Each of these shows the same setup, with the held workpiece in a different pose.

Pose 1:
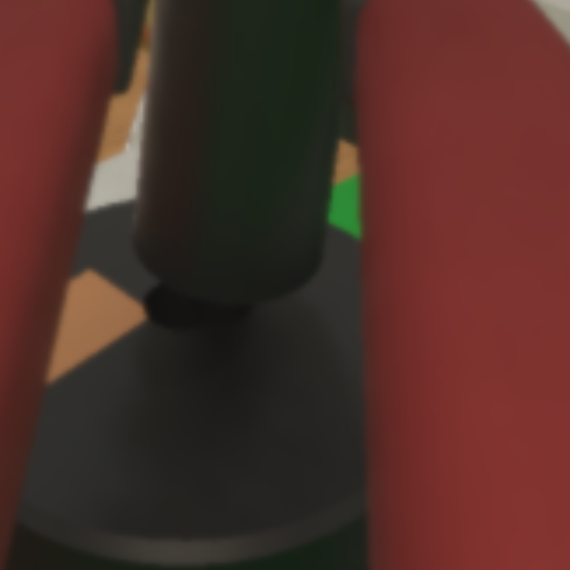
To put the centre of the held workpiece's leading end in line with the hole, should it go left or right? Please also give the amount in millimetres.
4 mm left

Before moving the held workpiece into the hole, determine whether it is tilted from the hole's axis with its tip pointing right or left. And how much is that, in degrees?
4.8 degrees left

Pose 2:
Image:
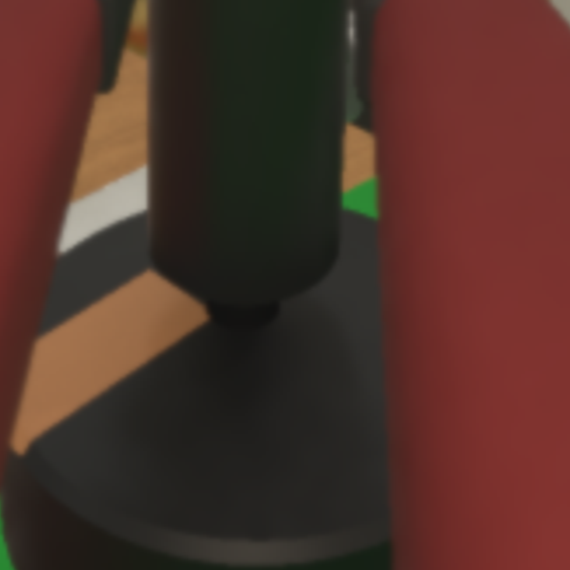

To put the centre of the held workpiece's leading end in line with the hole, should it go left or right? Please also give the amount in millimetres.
0 mm

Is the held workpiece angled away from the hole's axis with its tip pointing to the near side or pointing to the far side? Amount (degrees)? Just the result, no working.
0.0 degrees

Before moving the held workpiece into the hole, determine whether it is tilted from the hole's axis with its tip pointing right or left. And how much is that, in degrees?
0.0 degrees

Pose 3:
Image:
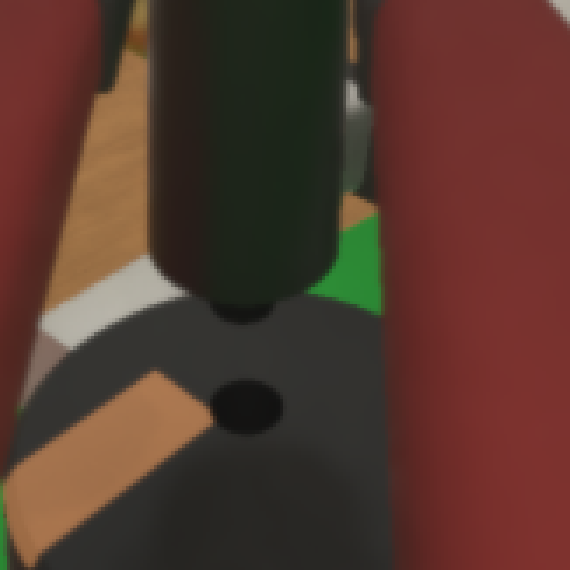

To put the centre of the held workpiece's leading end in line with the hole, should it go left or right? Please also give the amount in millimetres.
1 mm right

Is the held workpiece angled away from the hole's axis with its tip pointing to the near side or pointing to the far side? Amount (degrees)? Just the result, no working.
0.0 degrees

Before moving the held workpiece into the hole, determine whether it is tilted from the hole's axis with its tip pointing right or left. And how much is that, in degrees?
0.0 degrees

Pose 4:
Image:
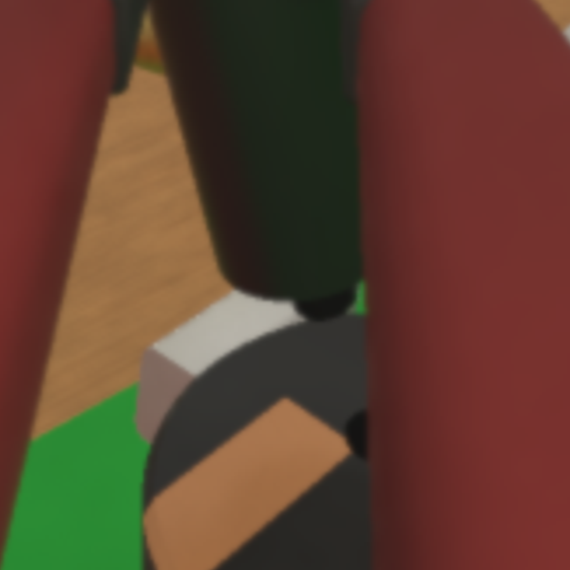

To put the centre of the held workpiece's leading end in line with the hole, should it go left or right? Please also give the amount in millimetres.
6 mm right

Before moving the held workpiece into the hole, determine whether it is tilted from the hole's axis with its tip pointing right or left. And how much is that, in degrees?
13.9 degrees right

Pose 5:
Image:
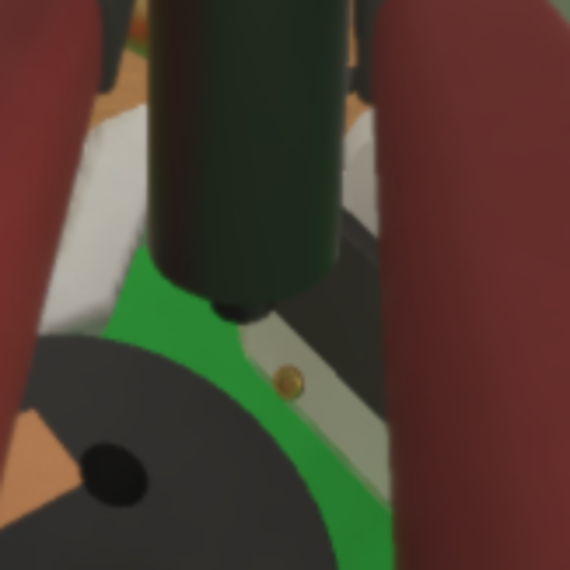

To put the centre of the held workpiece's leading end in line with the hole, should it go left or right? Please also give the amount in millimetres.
3 mm left

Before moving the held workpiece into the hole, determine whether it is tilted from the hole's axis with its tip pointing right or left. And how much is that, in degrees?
21.5 degrees right

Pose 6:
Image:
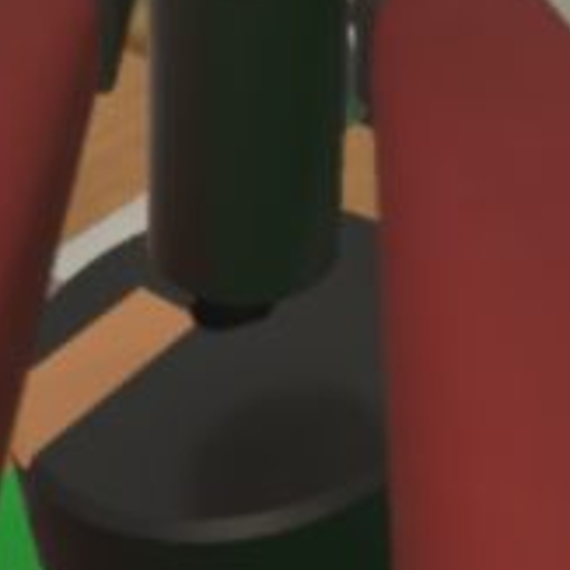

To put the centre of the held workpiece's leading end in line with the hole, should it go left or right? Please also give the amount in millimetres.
2 mm left

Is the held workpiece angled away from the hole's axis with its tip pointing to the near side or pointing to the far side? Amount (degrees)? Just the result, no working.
1.9 degrees to the far side

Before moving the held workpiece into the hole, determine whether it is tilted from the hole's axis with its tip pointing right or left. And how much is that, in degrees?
9.2 degrees left
